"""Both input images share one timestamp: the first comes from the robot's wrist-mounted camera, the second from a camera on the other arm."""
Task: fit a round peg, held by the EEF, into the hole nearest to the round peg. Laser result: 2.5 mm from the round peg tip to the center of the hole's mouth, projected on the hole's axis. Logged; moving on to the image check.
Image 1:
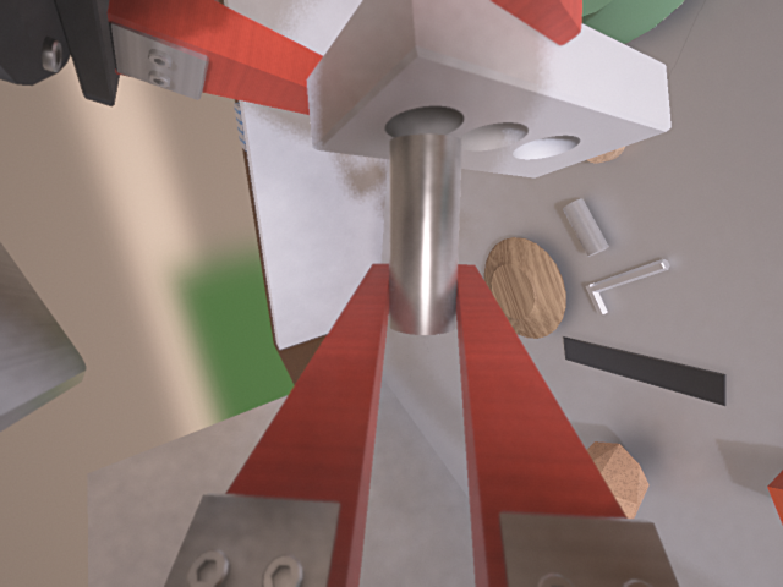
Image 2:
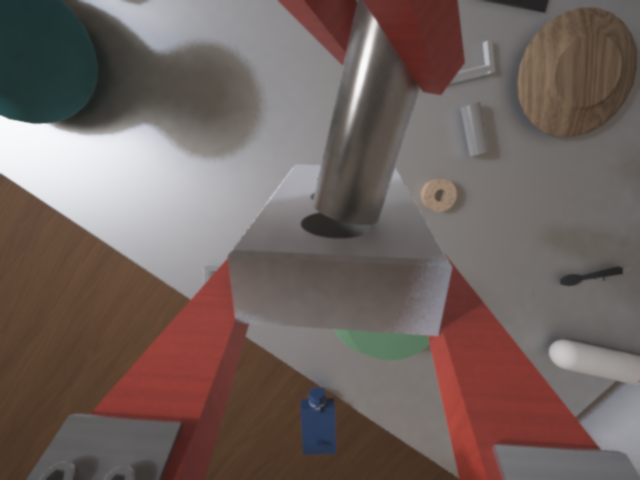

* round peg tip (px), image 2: (345, 210)
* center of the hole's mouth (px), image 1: (424, 124)
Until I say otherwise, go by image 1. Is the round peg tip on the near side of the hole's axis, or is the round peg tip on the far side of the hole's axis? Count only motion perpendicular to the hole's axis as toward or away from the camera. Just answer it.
far side
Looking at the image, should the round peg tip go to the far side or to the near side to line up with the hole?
near side
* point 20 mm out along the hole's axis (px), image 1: (432, 223)
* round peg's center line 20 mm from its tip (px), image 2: (371, 115)
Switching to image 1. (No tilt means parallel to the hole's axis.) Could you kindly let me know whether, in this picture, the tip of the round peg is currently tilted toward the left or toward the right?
The tip is tilted toward the right.
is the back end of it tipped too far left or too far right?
left
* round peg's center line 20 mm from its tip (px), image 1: (423, 238)
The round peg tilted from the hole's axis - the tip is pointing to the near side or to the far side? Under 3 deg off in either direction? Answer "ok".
near side
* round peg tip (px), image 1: (425, 141)
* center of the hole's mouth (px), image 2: (336, 223)
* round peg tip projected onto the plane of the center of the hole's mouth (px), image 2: (345, 221)
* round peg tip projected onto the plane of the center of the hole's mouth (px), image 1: (424, 129)
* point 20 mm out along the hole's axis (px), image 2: (340, 127)
